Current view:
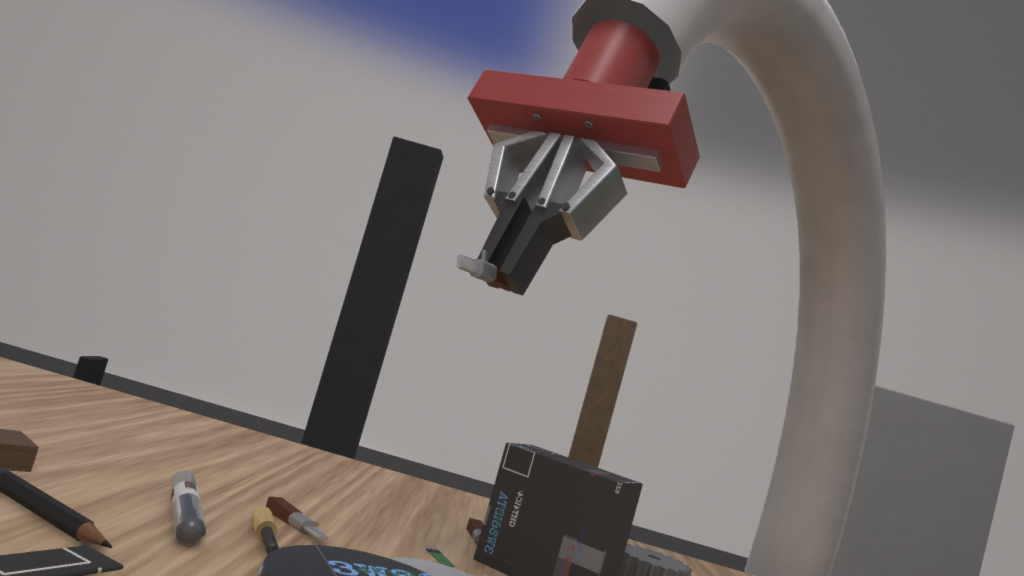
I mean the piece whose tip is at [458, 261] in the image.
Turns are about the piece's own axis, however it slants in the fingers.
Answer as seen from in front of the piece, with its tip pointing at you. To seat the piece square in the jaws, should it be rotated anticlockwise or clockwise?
Clockwise
